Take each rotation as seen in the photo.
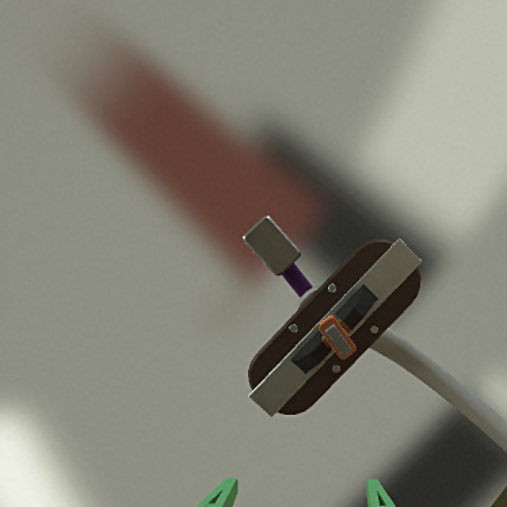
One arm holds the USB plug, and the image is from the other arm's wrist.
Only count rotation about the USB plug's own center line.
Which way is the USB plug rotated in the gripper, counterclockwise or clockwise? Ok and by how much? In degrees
clockwise, 10°
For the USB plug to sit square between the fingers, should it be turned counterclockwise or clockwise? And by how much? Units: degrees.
counterclockwise, 10°
